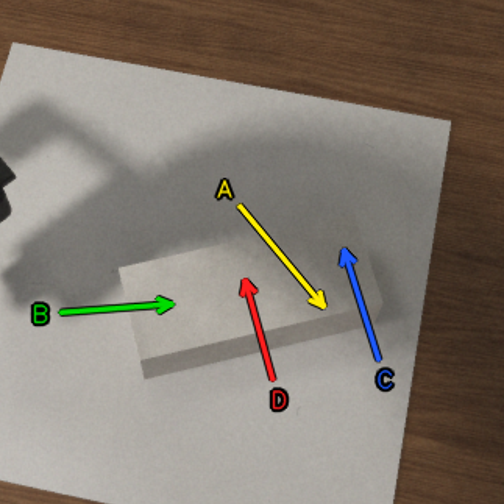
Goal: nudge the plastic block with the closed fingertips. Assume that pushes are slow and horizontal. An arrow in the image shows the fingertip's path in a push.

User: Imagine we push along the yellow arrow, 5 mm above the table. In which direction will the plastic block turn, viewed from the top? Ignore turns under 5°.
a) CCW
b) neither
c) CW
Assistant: c
